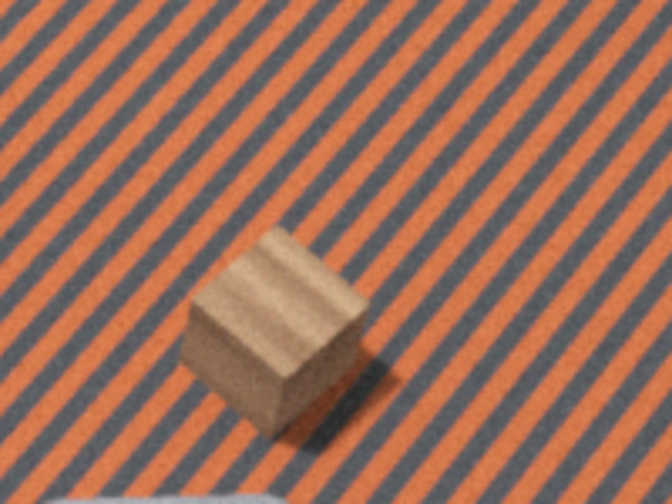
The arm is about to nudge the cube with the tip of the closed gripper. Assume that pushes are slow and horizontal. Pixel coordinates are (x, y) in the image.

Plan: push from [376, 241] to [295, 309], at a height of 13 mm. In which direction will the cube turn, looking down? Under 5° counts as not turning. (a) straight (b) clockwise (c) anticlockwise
a
